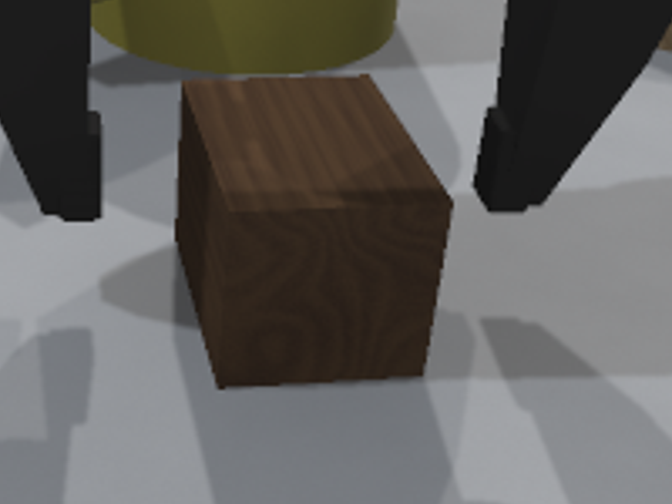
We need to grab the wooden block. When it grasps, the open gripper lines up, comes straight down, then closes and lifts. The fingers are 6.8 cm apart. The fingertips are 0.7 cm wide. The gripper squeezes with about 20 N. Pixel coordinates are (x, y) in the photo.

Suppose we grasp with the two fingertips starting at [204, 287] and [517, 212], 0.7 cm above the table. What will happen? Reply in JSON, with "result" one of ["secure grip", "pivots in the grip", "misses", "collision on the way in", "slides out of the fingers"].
{"result": "collision on the way in"}
